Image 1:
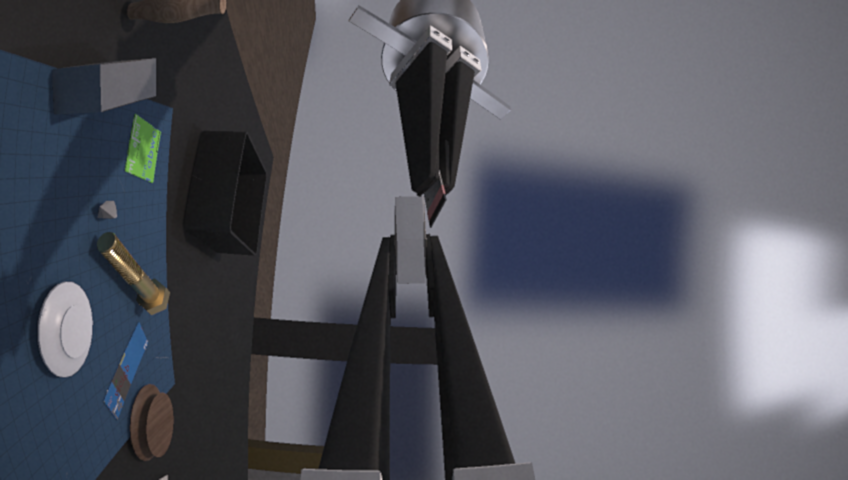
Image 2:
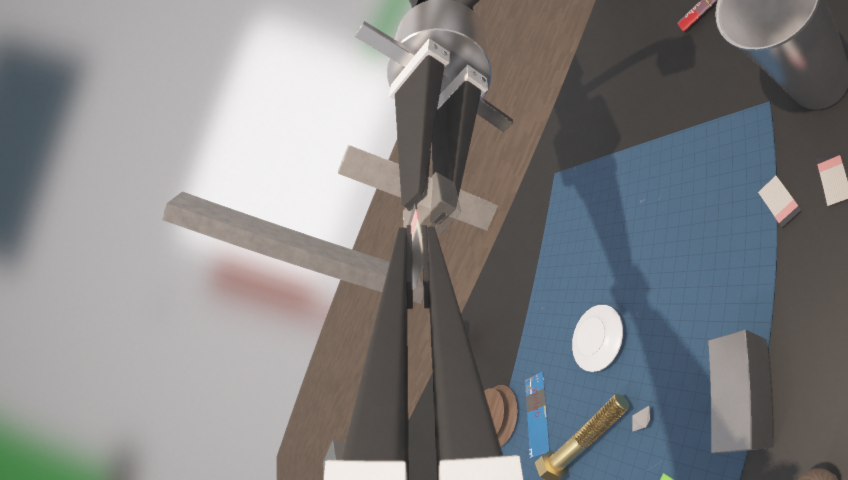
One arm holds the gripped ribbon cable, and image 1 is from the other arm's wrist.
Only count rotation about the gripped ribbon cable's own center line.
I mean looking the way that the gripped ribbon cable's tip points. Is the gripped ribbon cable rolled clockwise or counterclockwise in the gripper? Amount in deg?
Clockwise, 15°
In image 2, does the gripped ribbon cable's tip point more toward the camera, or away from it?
Away
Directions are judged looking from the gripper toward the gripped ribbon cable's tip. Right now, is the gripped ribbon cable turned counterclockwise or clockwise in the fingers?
Clockwise
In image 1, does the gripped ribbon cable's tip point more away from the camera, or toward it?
Toward
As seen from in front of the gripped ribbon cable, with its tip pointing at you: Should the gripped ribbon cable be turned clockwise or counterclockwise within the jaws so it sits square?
Clockwise
